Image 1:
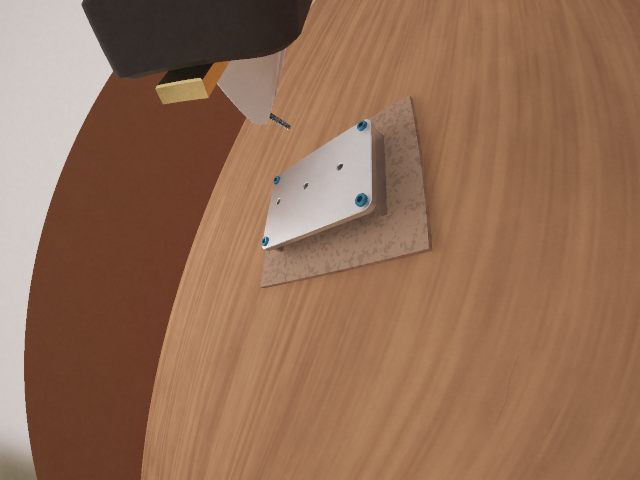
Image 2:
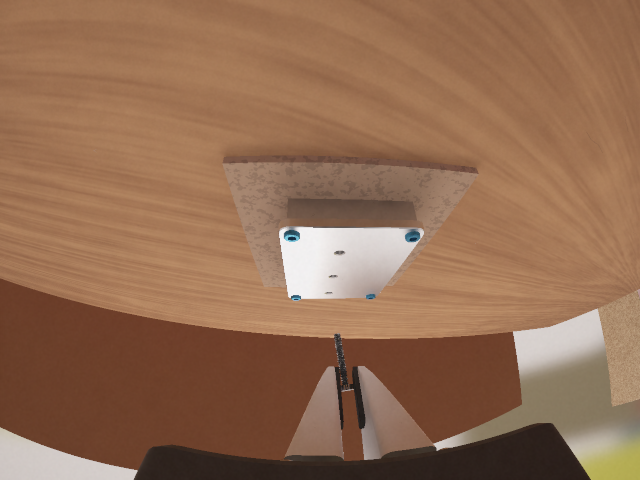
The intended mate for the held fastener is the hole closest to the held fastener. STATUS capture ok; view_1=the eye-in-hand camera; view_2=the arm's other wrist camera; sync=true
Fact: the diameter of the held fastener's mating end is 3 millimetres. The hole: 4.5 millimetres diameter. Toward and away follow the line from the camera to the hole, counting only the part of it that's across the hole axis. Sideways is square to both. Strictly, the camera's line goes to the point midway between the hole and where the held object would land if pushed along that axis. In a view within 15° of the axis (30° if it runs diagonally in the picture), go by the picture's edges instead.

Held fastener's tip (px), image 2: (336, 334)
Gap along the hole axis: 37 mm

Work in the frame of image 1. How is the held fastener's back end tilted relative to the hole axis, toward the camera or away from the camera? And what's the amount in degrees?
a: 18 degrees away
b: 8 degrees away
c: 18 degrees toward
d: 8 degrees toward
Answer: d

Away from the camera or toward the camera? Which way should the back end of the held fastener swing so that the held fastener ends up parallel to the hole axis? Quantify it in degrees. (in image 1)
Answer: Away, 8 degrees
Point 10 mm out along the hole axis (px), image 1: (326, 157)
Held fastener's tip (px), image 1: (289, 127)
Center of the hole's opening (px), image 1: (339, 166)

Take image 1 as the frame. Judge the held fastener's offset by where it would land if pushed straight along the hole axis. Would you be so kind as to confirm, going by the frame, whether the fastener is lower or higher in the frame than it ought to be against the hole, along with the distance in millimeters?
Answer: Higher, 3 mm

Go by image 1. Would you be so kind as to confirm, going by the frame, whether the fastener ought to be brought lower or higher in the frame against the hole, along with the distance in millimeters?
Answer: Lower, 3 mm
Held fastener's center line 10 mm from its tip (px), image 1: (274, 118)
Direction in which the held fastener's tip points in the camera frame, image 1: [0.67, 0.25, 0.70]
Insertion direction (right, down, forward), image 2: [-0.02, -0.88, 0.47]
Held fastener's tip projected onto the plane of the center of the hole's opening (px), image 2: (333, 252)
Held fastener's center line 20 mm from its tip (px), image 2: (345, 382)
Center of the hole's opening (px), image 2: (339, 253)
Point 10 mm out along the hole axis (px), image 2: (340, 273)
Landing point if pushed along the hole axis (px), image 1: (340, 161)

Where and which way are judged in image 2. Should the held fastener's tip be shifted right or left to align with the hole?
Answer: Right

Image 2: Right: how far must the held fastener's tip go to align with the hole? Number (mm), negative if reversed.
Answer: +3
